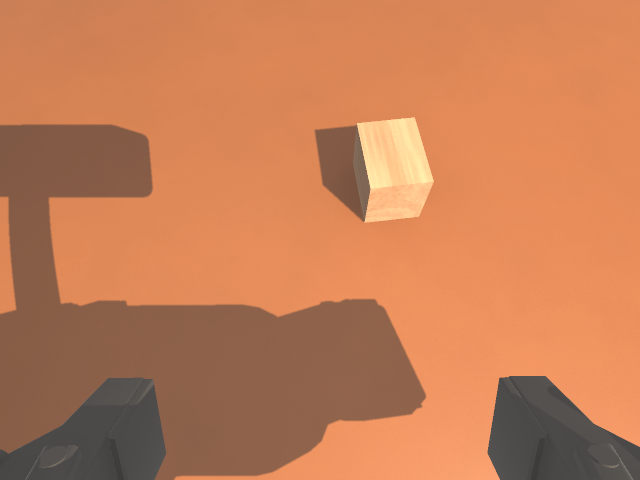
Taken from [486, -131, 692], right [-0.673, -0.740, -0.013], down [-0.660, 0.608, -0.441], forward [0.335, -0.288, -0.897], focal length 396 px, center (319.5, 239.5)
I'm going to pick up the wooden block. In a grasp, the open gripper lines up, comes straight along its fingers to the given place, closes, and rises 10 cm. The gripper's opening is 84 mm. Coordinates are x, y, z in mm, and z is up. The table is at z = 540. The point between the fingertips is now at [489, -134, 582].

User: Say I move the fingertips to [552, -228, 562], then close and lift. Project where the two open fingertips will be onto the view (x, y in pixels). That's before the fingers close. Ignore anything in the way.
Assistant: [289, 133] and [489, 131]

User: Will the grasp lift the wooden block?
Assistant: Yes
